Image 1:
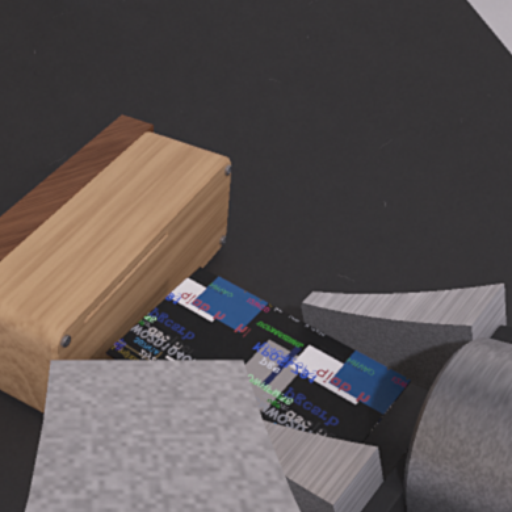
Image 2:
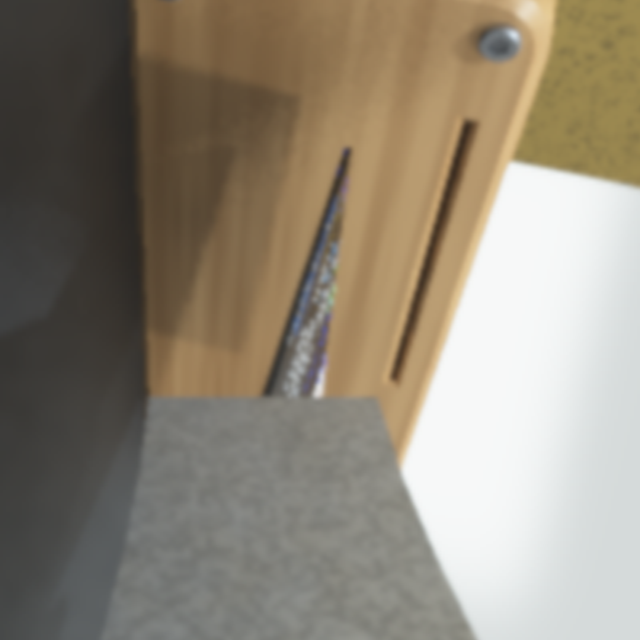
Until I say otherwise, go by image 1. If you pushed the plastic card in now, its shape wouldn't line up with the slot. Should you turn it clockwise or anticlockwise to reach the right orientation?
Turn it clockwise.

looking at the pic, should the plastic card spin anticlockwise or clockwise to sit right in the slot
clockwise

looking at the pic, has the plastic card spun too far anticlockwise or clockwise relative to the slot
anticlockwise

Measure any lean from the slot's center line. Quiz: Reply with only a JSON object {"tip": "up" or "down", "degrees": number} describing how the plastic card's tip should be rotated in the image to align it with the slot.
{"tip": "down", "degrees": 6.2}

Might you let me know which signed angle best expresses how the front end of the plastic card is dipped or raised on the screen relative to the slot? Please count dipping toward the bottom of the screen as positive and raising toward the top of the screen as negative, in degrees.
-6.2°

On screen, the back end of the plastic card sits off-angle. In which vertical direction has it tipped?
Down

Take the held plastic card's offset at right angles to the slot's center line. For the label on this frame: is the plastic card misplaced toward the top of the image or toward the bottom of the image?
Bottom

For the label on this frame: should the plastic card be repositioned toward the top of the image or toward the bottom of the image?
Top

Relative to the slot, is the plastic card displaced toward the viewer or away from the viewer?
Away from the viewer

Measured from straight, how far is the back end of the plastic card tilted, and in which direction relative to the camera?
4.7°, toward the camera
